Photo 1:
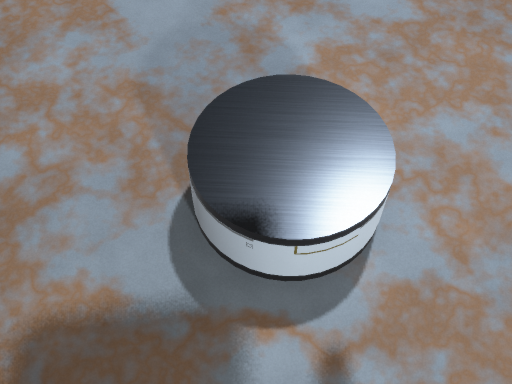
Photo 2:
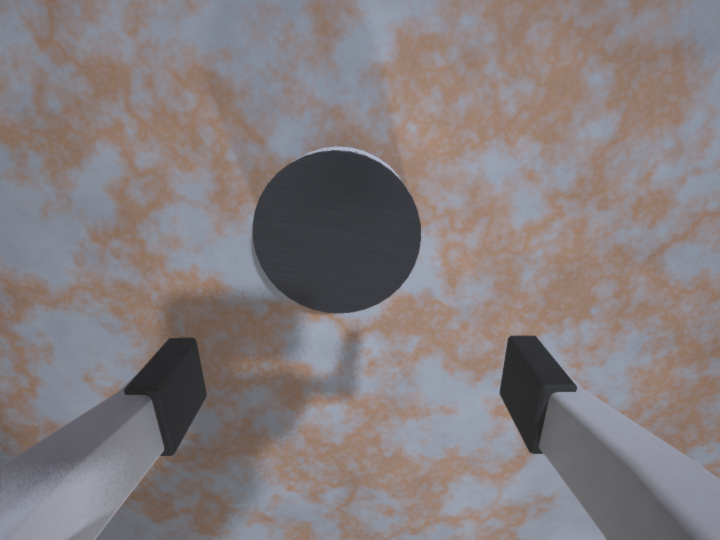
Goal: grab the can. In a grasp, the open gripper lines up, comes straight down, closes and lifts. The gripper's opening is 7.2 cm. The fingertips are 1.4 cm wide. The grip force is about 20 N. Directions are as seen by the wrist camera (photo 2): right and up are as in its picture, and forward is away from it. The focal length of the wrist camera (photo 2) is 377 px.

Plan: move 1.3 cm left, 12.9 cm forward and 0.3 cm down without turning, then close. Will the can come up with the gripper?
No
